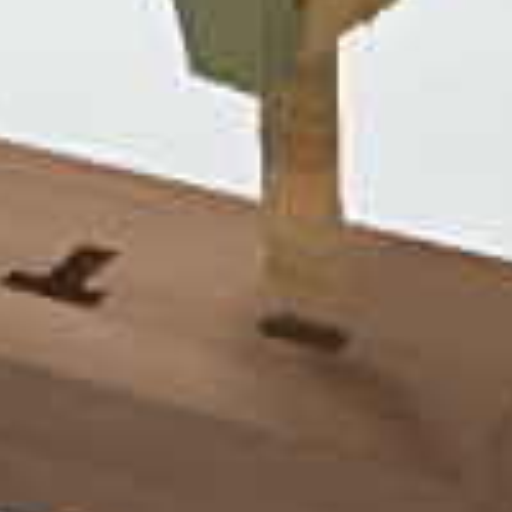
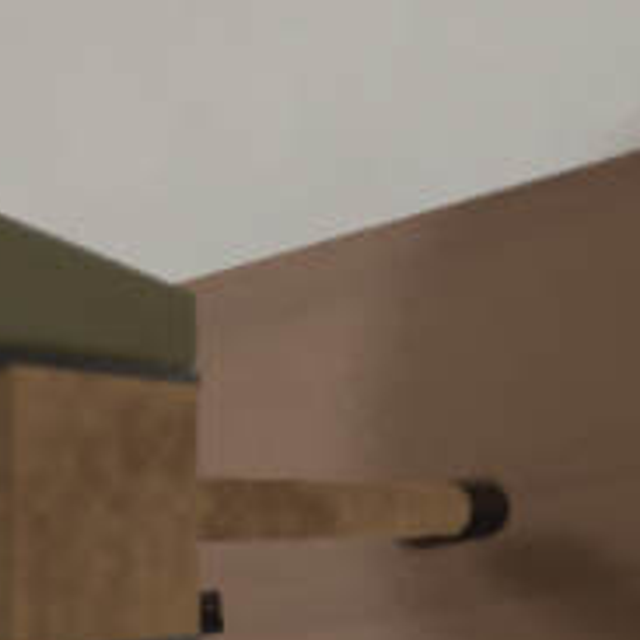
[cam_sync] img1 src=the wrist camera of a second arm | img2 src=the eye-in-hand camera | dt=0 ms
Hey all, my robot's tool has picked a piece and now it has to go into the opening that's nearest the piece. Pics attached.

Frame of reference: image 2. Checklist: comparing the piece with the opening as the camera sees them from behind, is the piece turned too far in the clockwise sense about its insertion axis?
Yes
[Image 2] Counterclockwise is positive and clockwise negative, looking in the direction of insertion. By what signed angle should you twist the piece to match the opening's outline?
+10°
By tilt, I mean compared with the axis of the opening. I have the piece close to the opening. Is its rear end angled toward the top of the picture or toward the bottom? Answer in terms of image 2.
Bottom
